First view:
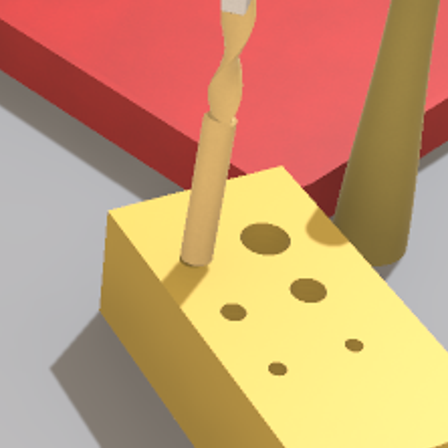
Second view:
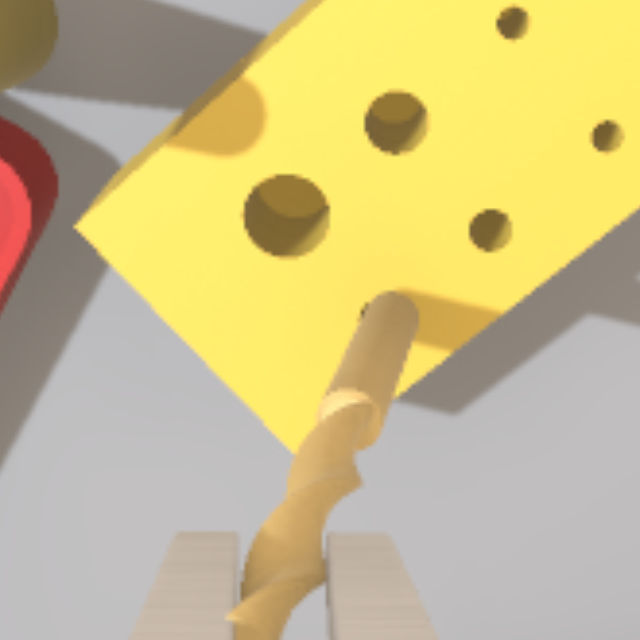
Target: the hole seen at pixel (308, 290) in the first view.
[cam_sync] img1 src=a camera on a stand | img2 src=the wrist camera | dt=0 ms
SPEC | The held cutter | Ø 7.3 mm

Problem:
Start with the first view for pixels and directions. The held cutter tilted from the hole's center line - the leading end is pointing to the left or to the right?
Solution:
Left

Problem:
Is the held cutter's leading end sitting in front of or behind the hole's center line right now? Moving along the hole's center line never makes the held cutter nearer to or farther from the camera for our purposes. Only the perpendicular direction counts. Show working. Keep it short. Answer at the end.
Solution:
Leading end at [195, 259], hole at [308, 290]
Gap along the axis ≈ 1.6 mm
Pushed straight in, it lands at [195, 264]
Its miss has a component of 8.3 px away from the viewer
Scale that way ≈ 2.92 px/mm
Offset = 8.3 / 2.92 = 2.8 mm
So: Behind

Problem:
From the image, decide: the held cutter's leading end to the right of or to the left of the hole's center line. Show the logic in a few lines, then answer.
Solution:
Leading end at [195, 259], hole at [308, 290]
Gap along the axis ≈ 1.6 mm
Pushed straight in, it lands at [195, 264]
Its miss has a component of 115.7 px to the left
Scale that way ≈ 4.51 px/mm
Offset = 115.7 / 4.51 = 25.7 mm
So: Left

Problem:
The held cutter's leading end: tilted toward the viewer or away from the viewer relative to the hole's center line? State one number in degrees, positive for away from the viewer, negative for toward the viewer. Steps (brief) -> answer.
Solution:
If it were straight, the held cutter would be seen about 50° from end-on
It's seen about 58° from end-on
Its tail end leans 58 - 50 = 8° away from the viewer, so its leading end points toward the viewer
So: -8
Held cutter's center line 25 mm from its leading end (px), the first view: [212, 162]
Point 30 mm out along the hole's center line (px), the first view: [326, 183]
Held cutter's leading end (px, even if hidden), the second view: [393, 315]
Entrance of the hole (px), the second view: [396, 122]
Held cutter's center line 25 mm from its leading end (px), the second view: [364, 384]
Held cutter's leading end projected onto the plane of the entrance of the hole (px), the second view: [392, 312]
